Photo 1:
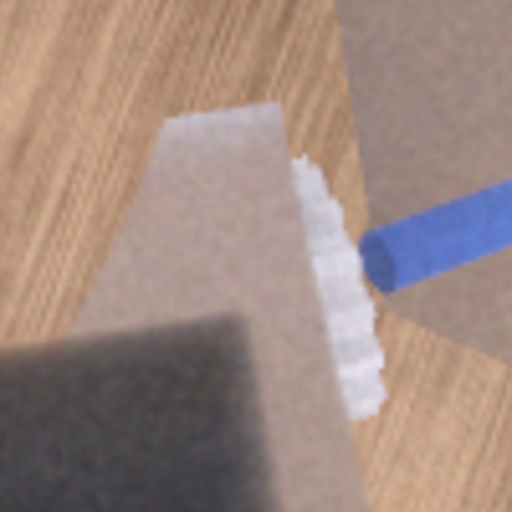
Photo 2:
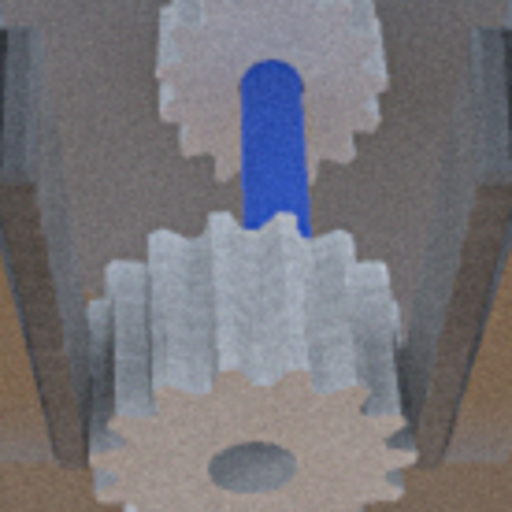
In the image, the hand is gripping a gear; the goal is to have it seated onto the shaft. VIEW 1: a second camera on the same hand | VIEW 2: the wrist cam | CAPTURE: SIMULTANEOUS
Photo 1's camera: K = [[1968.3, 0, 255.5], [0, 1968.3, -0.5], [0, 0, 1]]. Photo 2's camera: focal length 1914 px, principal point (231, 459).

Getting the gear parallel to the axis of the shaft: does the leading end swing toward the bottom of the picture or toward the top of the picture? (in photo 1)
Up
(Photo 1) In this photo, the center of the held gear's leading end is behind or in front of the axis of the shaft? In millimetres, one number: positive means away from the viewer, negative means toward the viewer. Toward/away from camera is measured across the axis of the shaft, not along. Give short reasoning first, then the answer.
Photo 1: leading end at (339, 283), shaft at (377, 262)
Photo 2: leading end at (242, 316), shaft at (280, 340)
Let g be the gap along the axis, d the offset away from photo 1's camera, and s the offset downward in photo 1
s ≈ 0.5 mm
In photo 1 it looks 3.6 mm out along the axis: 0.87 g + 0.49 d = 3.6
In photo 2 it looks -1.8 mm out along the axis: 0.56 g + 0.77 d - 0.3 s = -1.8
Solving: g = 9.1 mm, d = -8.7 mm
=> -8.7
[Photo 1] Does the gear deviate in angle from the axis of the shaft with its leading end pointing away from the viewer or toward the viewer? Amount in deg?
17° toward
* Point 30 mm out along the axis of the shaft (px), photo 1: (77, 375)
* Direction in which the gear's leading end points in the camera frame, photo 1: [0.95, -0.25, 0.19]
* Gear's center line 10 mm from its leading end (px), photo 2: (250, 431)
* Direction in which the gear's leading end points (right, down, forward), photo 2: [-0.05, -0.82, 0.58]
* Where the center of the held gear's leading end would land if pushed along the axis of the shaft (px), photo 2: (242, 250)
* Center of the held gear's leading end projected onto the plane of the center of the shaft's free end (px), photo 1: (425, 251)
